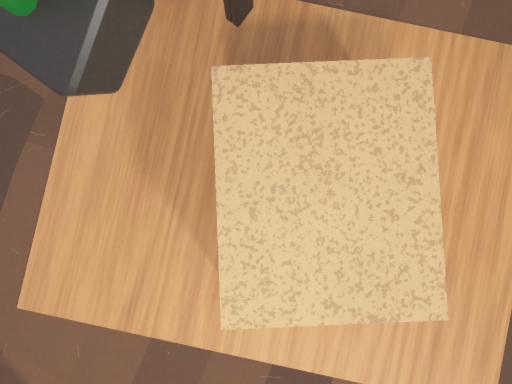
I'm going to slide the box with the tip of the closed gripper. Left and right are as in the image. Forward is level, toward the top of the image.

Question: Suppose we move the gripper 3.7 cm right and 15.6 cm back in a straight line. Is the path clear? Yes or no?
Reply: No
